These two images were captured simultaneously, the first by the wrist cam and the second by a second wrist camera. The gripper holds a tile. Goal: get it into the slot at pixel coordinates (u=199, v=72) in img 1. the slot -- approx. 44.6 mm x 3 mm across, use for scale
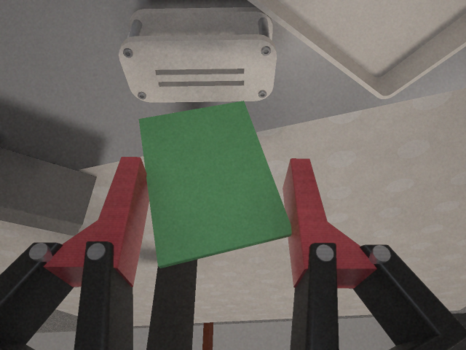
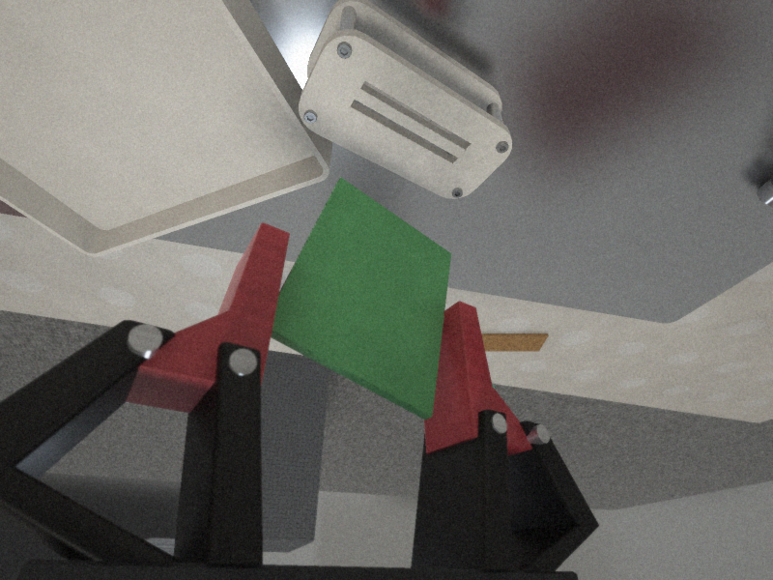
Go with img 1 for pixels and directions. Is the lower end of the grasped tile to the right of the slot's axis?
No

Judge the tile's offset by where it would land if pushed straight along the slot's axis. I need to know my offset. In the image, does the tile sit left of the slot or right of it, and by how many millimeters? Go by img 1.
Left of it, 1 mm

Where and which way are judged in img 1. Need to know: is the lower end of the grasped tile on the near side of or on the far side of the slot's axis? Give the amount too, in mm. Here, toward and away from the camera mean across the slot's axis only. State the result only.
Near side, 8 mm
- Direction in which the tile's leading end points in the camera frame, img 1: [-0.25, -0.82, 0.51]
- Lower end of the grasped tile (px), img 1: (192, 111)
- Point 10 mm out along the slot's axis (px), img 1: (198, 85)

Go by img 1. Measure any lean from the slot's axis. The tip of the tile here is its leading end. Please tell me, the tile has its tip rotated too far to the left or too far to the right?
Too far to the left.
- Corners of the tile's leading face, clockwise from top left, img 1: (138, 118), (243, 100), (243, 104), (140, 122)

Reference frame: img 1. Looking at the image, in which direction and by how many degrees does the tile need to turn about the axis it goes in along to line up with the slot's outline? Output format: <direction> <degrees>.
counterclockwise 2

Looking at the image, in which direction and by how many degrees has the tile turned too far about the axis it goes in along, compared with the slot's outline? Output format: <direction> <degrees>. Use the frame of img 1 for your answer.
clockwise 2
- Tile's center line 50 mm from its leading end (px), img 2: (361, 337)
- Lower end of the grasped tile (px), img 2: (396, 219)
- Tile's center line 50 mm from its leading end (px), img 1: (220, 218)
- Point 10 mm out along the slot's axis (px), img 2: (407, 151)
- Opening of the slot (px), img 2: (407, 133)
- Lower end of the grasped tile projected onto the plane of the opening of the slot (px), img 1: (198, 58)
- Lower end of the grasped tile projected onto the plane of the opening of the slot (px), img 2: (395, 149)
